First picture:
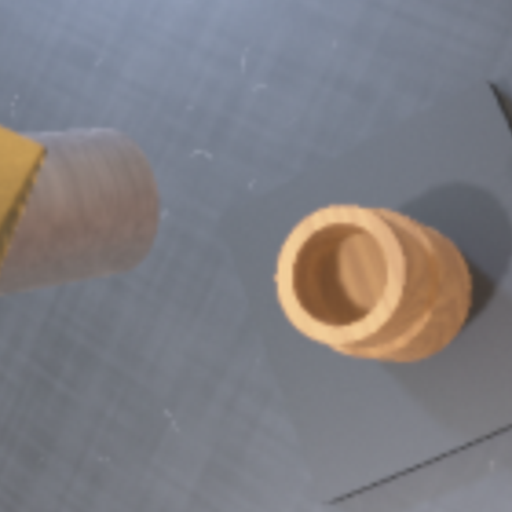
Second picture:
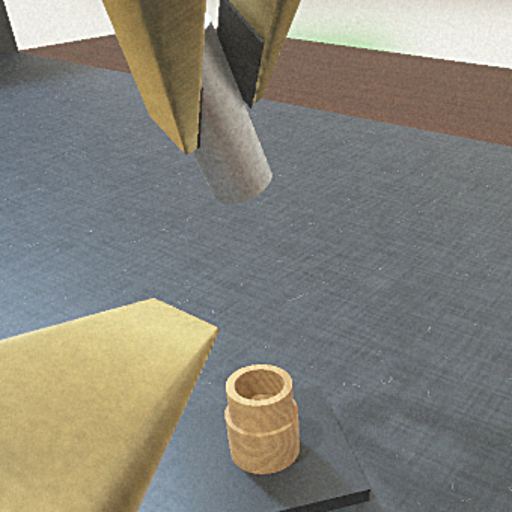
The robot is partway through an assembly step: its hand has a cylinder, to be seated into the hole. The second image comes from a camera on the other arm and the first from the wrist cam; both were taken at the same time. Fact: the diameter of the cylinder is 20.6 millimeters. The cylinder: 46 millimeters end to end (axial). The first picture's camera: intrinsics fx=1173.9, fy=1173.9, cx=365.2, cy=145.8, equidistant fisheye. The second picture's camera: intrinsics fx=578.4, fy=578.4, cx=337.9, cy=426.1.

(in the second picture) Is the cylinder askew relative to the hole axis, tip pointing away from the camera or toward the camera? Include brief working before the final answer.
If it were straight, the cylinder would be seen about 71° from end-on
It's seen about 61° from end-on
Its tail end leans 71 - 61 = 10° toward the camera, so its tip points away from the camera
Final answer: Away

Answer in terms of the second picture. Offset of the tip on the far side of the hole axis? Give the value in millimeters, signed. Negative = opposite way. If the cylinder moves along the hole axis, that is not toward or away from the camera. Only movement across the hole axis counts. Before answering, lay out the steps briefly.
The second picture: tip at x=242, y=183, hole at x=259, y=384
The first picture: tip at x=109, y=200, hole at x=339, y=274
Let g be the gap along the axis, d the offset away from the second picture's camera, and s the offset to the right in the second picture
s ≈ 0.7 mm
In the second picture it looks 66.0 mm out along the axis: 0.79 g + 0.61 d = 66.0
In the first picture it looks -0.8 mm across the axis (down is positive): -0.87 d - 0.5 s = -0.8
Solving: g = 83.1 mm, d = 0.5 mm
Final answer: 0.5
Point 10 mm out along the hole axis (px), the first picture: x=319, y=268
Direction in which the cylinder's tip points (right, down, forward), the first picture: [0.59, -0.07, 0.80]
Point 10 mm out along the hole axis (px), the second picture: x=257, y=365
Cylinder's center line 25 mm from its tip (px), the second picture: x=209, y=109
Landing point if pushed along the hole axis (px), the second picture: x=260, y=383
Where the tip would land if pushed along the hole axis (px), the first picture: x=341, y=270

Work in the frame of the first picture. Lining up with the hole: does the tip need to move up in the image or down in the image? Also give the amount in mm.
Down, 0.8 mm

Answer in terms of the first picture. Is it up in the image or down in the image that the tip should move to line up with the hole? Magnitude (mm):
Down, 0.8 mm
